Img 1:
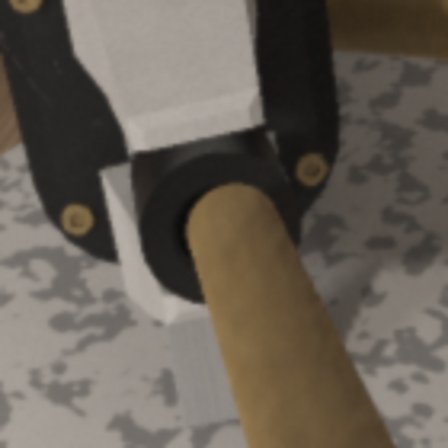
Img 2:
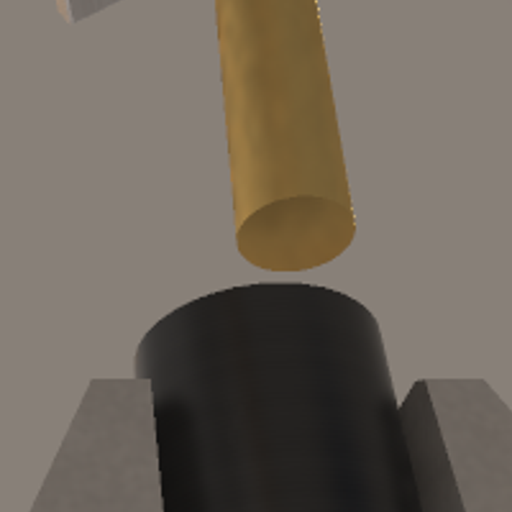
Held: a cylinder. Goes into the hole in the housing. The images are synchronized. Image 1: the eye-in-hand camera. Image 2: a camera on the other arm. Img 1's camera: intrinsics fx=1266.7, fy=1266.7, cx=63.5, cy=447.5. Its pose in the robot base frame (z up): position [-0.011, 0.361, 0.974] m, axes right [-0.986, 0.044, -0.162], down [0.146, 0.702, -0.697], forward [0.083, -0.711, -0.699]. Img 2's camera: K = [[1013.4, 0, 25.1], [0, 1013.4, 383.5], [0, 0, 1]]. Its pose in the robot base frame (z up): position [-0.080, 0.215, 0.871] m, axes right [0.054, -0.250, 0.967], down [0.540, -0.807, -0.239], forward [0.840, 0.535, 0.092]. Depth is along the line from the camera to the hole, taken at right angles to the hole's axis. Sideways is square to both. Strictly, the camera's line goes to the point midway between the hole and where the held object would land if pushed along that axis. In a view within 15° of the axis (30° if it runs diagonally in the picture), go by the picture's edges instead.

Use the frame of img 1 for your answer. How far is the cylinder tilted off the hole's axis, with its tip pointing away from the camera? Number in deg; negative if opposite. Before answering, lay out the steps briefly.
If it were straight, the cylinder would be seen about 22° from end-on
It's seen about 20° from end-on
Its rear end leans 22 - 20 = 2° toward the camera, so its tip points away from the camera
Answer: 2

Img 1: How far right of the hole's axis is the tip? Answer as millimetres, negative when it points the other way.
1.3

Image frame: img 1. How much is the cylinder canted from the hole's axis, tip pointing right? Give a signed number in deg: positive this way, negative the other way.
-1

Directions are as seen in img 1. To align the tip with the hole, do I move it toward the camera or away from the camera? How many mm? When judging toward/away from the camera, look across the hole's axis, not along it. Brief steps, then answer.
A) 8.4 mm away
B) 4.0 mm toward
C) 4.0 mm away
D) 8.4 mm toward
Img 1: tip at (233, 229), hole at (220, 231)
Img 2: tip at (295, 235), hole at (255, 357)
Let g be the gap along the axis, d the offset away from img 1's camera, and s the offset to the right in img 1
s ≈ 1.3 mm
In img 1 it looks 0.2 mm out along the axis: 0.37 g + 0.93 d - 0.01 s = 0.2
In img 2 it looks 8.7 mm out along the axis: 0.84 g + 0.21 d + 0.51 s = 8.7
Solving: g = 10.6 mm, d = -4.0 mm
Answer: C
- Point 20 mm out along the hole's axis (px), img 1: (244, 309)
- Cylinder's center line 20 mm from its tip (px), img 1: (263, 305)
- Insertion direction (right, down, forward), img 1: [0.00, -0.51, 0.86]
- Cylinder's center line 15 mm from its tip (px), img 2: (277, 98)
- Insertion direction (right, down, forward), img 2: [0.00, 0.84, -0.54]
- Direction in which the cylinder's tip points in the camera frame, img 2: [-0.04, 0.85, -0.53]
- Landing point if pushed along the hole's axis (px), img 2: (317, 352)
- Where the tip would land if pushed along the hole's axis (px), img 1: (220, 192)

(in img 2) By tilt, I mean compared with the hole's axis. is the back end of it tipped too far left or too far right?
right

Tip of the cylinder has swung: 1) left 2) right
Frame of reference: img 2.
1

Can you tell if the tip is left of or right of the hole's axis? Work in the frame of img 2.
Right

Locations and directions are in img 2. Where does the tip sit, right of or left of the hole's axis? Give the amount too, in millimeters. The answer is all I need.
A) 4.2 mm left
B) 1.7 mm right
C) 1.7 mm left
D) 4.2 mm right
D
